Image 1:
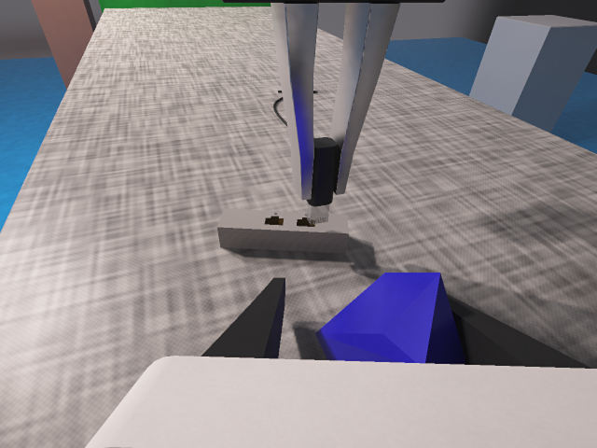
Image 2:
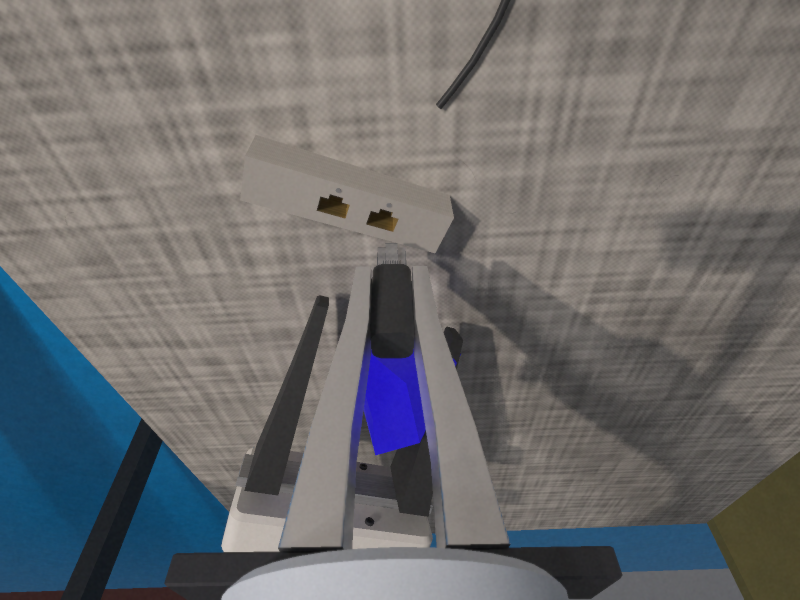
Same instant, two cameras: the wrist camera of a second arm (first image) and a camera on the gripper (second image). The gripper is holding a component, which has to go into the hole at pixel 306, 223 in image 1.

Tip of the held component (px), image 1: [317, 220]
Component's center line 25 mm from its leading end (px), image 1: [319, 185]
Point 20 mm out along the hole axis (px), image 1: [307, 197]
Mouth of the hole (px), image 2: [382, 221]
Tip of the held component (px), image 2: [391, 253]
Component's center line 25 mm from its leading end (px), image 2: [391, 293]
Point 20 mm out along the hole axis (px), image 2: [381, 252]
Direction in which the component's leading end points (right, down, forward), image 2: [-0.02, -0.67, 0.74]
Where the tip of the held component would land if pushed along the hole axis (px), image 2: [391, 240]
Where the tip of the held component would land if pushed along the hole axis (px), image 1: [316, 231]

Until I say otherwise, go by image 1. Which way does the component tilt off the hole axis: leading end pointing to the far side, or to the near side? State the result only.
Near side

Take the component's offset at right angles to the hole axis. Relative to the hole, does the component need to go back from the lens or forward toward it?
Back from the lens, 7.8 mm.

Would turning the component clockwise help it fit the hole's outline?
Yes.

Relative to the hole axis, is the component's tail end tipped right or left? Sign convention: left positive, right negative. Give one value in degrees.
1

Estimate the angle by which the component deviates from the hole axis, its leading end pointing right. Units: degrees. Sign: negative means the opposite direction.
1
